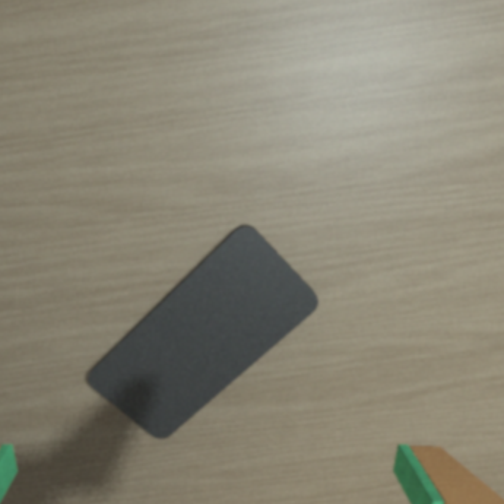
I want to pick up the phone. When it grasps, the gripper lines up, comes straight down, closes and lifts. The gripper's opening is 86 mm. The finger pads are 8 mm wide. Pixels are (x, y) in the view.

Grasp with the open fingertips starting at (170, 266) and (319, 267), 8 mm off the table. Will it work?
No
